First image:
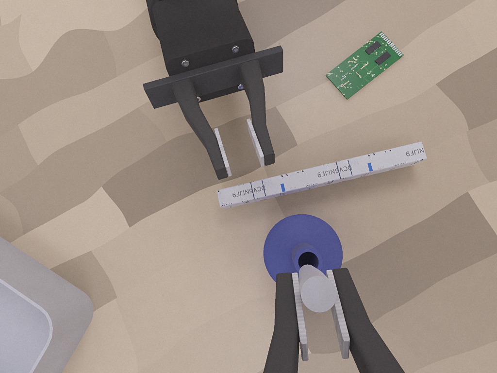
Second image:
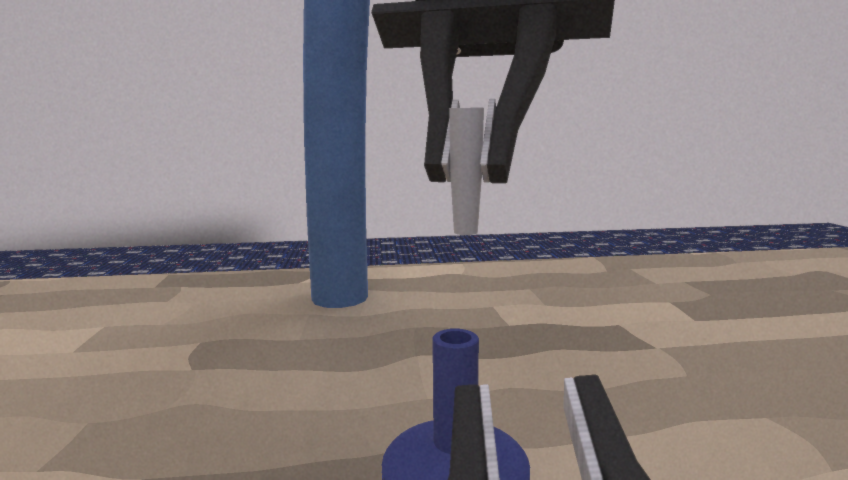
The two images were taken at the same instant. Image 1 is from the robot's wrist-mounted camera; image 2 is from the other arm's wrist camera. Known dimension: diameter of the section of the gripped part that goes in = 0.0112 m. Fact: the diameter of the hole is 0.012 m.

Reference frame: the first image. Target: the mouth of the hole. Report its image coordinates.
(308, 262)
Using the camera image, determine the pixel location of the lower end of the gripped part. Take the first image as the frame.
(308, 273)
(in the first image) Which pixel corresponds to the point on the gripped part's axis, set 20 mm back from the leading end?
(312, 281)
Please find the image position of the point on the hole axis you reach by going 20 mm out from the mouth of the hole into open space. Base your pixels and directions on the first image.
(311, 266)
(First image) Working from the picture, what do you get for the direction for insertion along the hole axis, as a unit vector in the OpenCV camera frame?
[0.10, 0.12, 0.99]
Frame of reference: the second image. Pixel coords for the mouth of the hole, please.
(455, 337)
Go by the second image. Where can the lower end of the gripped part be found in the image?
(465, 232)
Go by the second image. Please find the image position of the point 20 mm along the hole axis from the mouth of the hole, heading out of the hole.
(455, 287)
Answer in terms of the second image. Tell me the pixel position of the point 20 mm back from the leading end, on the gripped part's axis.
(466, 176)
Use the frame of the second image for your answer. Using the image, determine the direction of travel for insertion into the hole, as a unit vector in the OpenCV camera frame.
[0.01, 0.97, 0.23]
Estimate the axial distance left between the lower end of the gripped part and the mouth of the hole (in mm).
40.8
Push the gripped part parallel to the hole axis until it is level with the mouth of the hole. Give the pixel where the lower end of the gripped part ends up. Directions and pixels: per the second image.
(465, 337)
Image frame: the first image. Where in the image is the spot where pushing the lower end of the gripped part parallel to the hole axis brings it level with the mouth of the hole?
(302, 263)
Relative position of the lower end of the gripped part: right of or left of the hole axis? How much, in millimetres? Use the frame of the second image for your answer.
3.6 mm right
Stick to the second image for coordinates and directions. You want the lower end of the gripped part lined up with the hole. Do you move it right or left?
Left
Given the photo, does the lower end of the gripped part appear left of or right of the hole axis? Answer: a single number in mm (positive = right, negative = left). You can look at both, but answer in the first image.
-3.5
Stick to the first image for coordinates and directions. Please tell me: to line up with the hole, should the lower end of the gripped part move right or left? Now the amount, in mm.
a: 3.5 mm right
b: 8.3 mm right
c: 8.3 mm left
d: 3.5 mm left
a
